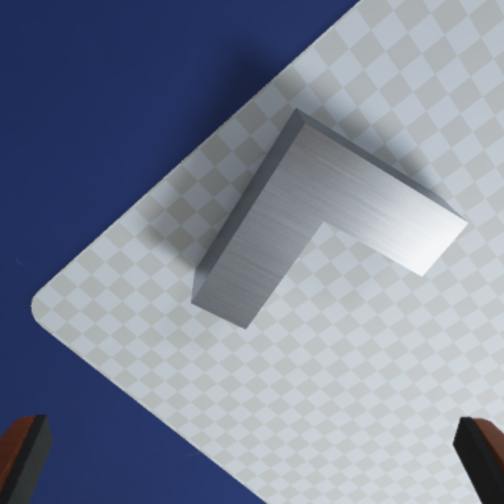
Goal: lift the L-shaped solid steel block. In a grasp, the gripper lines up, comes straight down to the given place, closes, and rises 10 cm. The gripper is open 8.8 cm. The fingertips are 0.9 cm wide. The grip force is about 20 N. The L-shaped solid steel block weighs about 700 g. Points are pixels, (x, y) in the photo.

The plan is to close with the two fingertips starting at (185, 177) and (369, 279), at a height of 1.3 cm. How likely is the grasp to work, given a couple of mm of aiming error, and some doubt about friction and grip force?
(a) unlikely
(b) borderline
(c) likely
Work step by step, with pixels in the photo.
Way in: clear.
The fingers overlap it by 1.5 cm from their tips.
Width at the pads: 2.5 cm
Once gripped, the pads press on it head-on.
Weight: about 700 g
Center of mass: (311, 217), 1.7 cm horizontally from the middle of where it's gripped
The pads can hold that.
Answer: c
